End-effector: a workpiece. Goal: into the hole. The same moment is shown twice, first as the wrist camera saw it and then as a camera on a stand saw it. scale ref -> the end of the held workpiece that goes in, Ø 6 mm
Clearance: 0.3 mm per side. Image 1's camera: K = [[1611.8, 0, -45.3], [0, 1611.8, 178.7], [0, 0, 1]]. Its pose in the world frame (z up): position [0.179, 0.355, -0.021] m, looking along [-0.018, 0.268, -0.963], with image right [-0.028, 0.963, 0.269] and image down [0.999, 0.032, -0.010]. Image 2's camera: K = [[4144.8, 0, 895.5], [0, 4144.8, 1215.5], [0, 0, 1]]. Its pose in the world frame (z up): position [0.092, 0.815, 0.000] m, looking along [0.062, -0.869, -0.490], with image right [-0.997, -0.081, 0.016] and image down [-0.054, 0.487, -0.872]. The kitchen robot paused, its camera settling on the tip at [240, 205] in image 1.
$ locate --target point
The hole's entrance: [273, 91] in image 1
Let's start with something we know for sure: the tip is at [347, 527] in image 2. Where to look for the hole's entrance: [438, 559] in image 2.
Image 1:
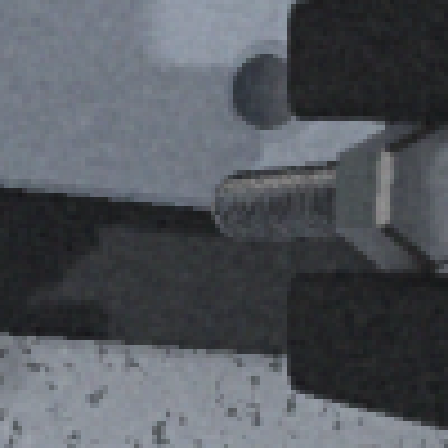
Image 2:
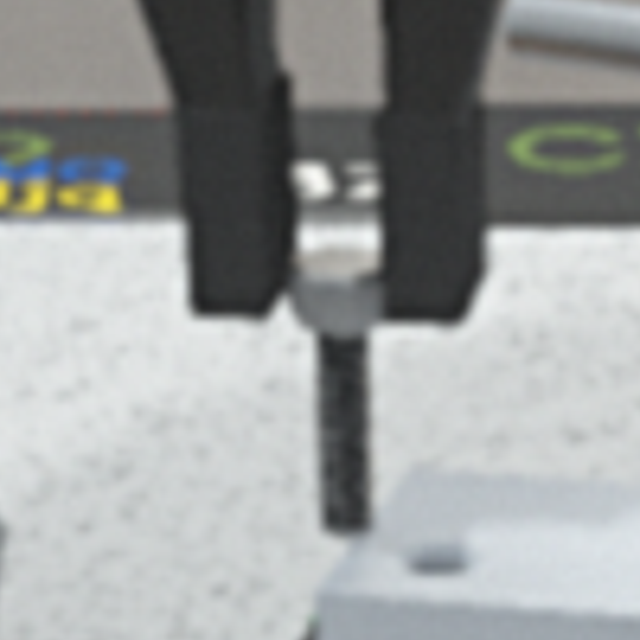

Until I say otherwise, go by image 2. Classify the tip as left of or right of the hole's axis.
left
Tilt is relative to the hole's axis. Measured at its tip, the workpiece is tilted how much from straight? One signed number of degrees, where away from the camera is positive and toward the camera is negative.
+3°
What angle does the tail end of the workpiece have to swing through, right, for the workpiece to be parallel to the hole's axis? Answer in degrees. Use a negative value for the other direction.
-1
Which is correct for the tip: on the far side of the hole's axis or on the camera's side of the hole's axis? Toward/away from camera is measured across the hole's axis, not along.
far side
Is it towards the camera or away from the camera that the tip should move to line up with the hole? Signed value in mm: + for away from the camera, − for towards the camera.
-6
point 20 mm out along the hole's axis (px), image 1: [395, 74]
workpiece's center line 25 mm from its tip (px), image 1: [412, 196]
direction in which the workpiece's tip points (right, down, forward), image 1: [-0.32, 0.04, 0.95]
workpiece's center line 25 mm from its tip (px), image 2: [341, 292]
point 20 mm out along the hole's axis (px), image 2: [431, 368]
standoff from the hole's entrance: 2 mm
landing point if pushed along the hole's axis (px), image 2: [347, 543]
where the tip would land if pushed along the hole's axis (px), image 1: [232, 205]
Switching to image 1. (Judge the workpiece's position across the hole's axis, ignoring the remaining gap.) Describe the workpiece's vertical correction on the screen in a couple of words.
Move it up
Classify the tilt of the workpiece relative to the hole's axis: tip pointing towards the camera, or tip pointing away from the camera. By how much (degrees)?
towards, 3 degrees
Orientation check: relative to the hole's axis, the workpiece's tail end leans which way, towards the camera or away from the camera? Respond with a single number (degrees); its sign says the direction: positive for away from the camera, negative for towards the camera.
3
